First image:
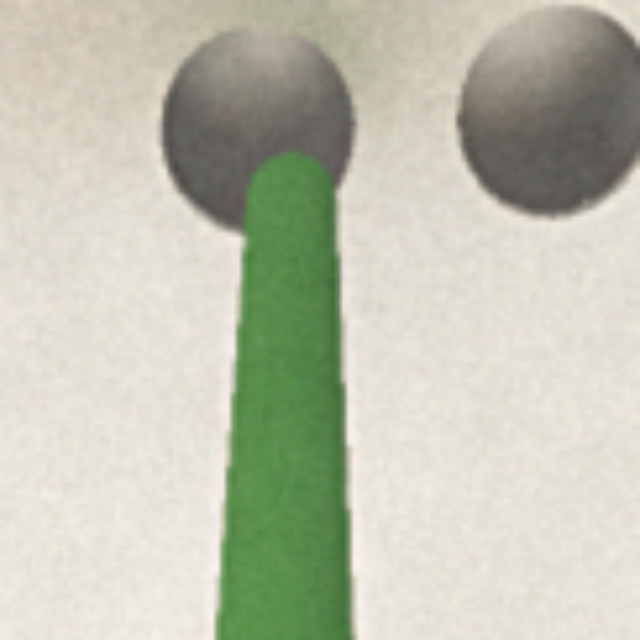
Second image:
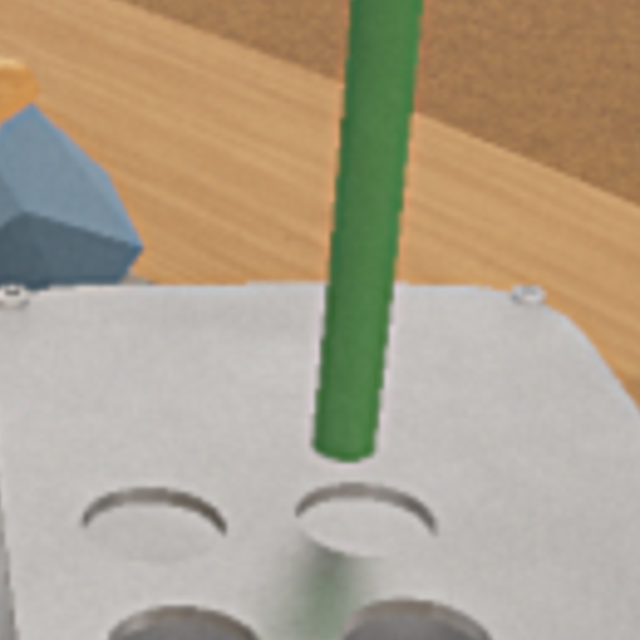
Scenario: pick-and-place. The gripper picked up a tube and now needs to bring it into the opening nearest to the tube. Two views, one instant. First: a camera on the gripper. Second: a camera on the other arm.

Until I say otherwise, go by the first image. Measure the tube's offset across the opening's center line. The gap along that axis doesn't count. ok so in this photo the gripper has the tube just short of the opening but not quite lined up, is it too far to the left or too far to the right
too far to the right
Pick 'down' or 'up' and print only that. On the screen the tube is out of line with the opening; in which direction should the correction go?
up
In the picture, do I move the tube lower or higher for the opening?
Move it higher in the picture.
